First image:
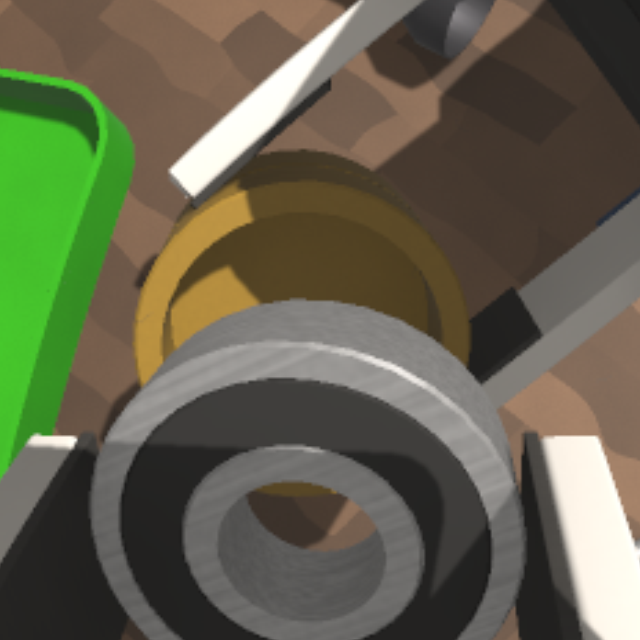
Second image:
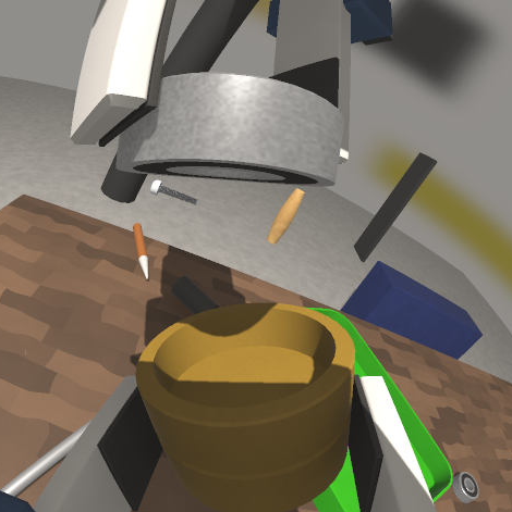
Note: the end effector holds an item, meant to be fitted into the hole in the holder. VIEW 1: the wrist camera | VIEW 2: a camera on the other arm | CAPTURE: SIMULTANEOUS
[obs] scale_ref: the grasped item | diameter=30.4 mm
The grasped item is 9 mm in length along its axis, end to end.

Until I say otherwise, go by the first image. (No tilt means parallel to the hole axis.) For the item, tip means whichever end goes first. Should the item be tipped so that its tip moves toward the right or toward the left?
Its tip should move toward the left.

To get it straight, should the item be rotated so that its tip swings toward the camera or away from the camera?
Toward the camera

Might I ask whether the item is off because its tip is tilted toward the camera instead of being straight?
No
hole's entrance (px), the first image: (303, 352)
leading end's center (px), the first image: (317, 489)
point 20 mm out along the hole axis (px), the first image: (312, 441)
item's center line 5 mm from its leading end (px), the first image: (308, 523)
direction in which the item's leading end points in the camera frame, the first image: [-0.04, -0.30, 0.95]
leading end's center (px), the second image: (225, 173)
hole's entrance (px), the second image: (242, 345)
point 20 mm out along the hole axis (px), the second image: (229, 225)
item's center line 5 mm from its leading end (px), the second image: (230, 139)
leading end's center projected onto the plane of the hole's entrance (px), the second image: (242, 345)
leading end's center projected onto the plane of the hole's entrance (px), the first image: (302, 352)
